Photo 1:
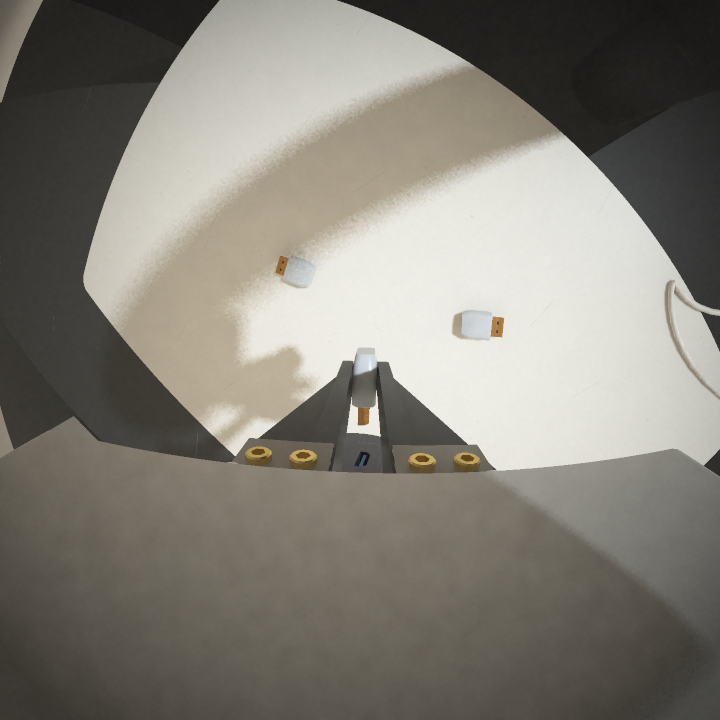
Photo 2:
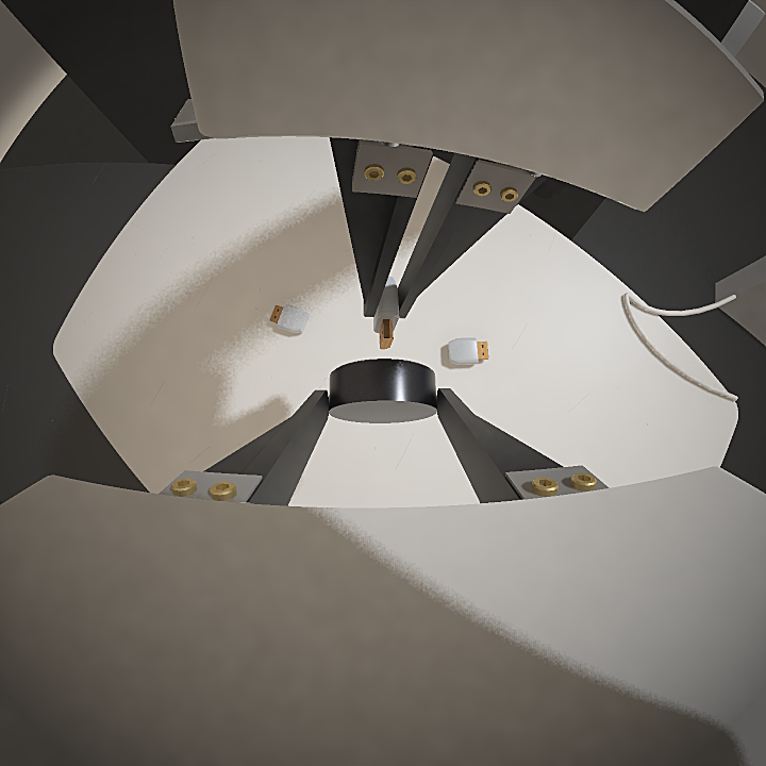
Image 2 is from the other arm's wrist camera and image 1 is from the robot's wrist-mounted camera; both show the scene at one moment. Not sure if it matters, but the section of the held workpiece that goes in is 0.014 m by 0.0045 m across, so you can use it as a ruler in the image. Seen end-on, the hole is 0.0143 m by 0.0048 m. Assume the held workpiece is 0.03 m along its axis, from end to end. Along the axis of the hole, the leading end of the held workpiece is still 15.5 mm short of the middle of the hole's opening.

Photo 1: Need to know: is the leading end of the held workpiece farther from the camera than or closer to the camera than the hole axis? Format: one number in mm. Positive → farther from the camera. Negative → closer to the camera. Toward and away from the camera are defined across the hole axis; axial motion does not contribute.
7.5

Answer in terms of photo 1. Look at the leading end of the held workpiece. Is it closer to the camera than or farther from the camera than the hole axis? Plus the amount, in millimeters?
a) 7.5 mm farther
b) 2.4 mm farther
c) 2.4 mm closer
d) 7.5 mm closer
a
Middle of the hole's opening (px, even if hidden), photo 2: (391, 371)

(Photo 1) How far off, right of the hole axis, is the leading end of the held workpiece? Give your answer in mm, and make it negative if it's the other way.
-0.6
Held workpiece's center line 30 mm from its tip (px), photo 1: (365, 351)
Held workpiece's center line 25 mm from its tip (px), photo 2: (384, 294)
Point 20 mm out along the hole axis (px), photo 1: (365, 415)

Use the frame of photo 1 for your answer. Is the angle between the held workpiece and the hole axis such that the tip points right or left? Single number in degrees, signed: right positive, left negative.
1

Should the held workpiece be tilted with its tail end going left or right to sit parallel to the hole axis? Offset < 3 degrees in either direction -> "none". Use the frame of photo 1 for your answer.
none

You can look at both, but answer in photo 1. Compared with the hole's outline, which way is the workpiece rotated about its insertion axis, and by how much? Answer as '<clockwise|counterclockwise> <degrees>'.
counterclockwise 8

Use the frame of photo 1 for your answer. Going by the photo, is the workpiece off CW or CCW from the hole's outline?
It's off 8° CCW.
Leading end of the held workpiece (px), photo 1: (363, 419)
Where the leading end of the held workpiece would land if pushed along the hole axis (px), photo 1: (362, 451)
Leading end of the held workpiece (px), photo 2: (386, 344)
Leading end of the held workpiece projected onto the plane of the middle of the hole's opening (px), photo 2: (387, 377)
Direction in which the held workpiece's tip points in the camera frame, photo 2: [0.03, 0.97, -0.25]
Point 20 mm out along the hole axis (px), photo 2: (390, 327)
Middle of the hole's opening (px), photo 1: (362, 459)
